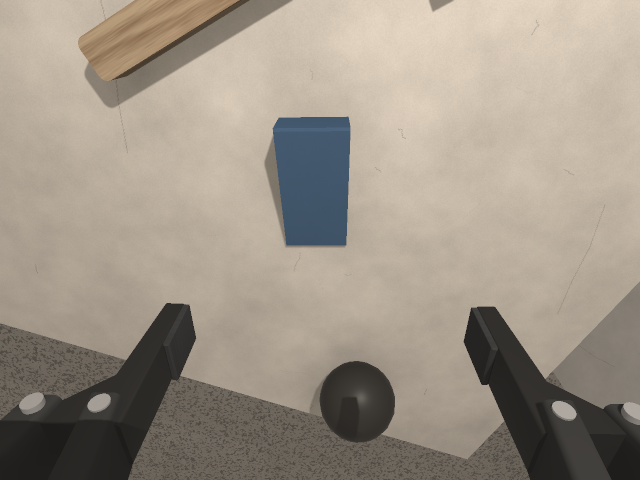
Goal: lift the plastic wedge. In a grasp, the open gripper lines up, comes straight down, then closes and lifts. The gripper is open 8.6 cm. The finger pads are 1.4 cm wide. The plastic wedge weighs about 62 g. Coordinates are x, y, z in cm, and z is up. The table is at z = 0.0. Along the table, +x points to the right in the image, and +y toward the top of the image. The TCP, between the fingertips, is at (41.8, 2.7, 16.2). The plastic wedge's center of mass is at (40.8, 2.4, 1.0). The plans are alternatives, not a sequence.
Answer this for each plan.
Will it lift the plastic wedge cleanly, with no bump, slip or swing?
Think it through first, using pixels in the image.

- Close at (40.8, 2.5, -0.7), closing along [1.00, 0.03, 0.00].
Open fingertips: (253, 164) and (377, 160)
Their height above the table: -0.7 cm
Way in: a finger hits the table at (379, 154).
Answer: No.

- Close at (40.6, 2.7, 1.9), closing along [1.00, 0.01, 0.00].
Open fingertips: (243, 172) and (379, 172)
Their height above the table: 1.9 cm
Way in: clear.
The fingers overlap it by 0.5 cm from their tips.
Width at the pads: 4.4 cm
Once gripped, the pads press on it head-on.
Weight: about 62 g
Center of mass: (314, 172), 0.3 cm horizontally from the middle of where it's gripped
The pads can hold that.
Answer: Yes.

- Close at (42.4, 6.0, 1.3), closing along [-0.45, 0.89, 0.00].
Open fingertips: (308, 46) and (368, 177)
Their height above the table: 1.3 cm
Way in: clear.
The fingers overlap it by 1.7 cm from their tips.
They meet a corner or a slope.
That's too steep for friction to hold.
Answer: No.

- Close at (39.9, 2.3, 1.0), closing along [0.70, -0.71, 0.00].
Open fingertips: (251, 126) and (345, 216)
Their height above the table: 1.0 cm
Way in: a finger hits the plastic wedge at (347, 216).
Answer: No.

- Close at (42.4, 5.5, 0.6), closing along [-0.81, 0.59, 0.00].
Open fingertips: (283, 79) and (392, 163)
Their height above the table: 0.6 cm
Way in: clear.
The fingers overlap it by 2.4 cm from their tips.
They meet a corner or a slope.
That's too steep for friction to hold.
Answer: No.

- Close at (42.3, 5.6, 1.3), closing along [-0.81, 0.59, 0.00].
Open fingertips: (280, 78) and (392, 164)
Their height above the table: 1.3 cm
Way in: clear.
The fingers overlap it by 1.7 cm from their tips.
They meet a corner or a slope.
That's too steep for friction to hold.
Answer: No.
